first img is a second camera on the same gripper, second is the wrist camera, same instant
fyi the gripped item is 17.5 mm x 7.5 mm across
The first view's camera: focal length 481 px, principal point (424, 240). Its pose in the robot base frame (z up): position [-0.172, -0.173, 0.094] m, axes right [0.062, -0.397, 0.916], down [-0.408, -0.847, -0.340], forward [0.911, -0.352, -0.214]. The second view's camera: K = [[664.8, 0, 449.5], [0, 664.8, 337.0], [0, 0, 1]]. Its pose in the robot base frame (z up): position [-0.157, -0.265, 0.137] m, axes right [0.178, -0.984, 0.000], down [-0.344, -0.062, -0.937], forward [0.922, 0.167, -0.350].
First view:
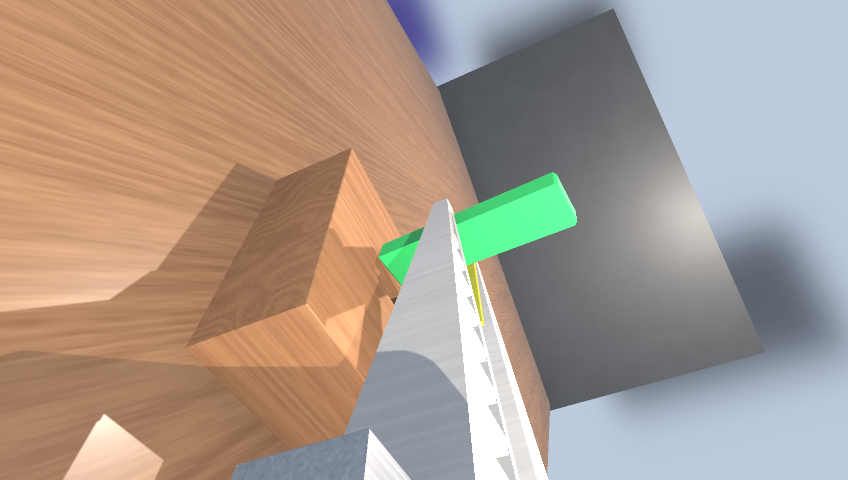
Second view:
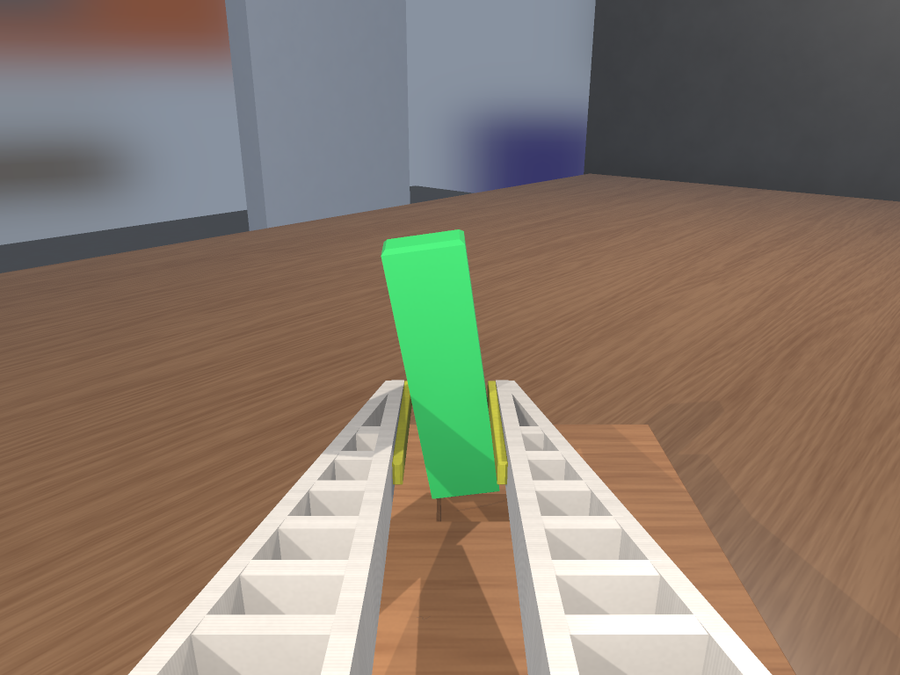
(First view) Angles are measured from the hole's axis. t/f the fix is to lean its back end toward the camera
false

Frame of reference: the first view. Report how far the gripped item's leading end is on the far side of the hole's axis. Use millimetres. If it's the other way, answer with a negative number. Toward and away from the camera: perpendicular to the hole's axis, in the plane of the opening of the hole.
0.4

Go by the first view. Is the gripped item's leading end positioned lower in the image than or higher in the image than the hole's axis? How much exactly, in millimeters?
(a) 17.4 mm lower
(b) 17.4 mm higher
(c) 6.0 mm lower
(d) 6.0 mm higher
d

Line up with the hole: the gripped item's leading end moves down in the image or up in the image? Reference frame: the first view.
down
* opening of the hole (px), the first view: (390, 284)
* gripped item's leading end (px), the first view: (391, 267)
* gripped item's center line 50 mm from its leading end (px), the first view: (510, 220)
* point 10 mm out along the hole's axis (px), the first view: (414, 276)
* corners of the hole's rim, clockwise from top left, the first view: (378, 253), (403, 294), (402, 315), (375, 273)
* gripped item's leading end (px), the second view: (465, 487)
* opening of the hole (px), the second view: (484, 504)
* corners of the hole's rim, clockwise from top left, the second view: (441, 490), (525, 490), (530, 519), (440, 519)
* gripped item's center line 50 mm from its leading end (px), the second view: (436, 322)
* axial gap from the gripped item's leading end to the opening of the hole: 2.7 mm
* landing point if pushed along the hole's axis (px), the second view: (465, 496)
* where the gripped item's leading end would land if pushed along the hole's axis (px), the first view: (385, 269)

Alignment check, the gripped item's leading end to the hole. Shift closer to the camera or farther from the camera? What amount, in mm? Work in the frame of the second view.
closer, 3.5 mm

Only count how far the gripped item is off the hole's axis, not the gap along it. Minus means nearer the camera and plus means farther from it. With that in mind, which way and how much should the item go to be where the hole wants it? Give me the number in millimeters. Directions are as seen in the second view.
-3.5 mm
